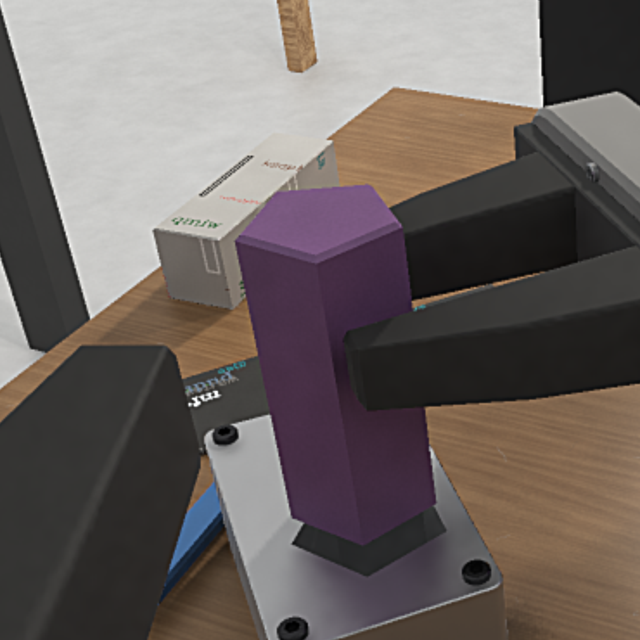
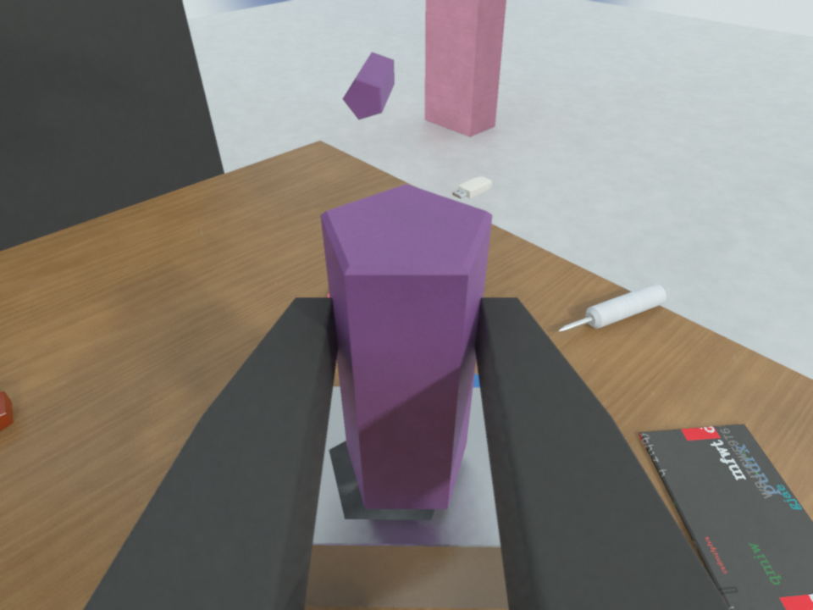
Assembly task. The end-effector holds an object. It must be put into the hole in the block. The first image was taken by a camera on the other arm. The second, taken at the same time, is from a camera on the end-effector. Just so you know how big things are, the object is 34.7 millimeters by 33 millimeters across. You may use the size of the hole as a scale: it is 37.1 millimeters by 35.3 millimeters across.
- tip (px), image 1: [365, 499]
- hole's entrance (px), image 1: [370, 520]
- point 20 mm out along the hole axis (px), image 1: [360, 456]
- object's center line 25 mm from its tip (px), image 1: [352, 417]
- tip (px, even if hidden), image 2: [406, 463]
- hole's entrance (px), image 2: [390, 468]
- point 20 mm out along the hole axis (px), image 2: [387, 423]
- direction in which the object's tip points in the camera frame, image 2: [0.00, 0.77, 0.63]
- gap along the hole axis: 3 mm
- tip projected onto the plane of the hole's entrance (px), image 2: [406, 469]
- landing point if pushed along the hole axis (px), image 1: [366, 508]

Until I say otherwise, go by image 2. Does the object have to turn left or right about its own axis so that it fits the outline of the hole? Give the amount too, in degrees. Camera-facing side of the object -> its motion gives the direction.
1° left

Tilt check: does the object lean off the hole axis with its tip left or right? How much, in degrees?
1° left

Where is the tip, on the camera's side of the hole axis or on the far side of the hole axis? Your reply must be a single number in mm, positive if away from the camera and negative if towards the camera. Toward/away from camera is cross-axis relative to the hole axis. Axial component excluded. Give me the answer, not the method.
-1

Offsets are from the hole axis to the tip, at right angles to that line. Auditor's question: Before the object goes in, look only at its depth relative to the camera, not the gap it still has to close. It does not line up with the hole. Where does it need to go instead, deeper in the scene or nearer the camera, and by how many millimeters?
Deeper in the scene, 1 mm

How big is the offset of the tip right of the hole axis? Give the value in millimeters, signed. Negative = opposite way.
5

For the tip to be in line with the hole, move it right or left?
left

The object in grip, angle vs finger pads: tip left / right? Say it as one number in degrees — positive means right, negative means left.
0
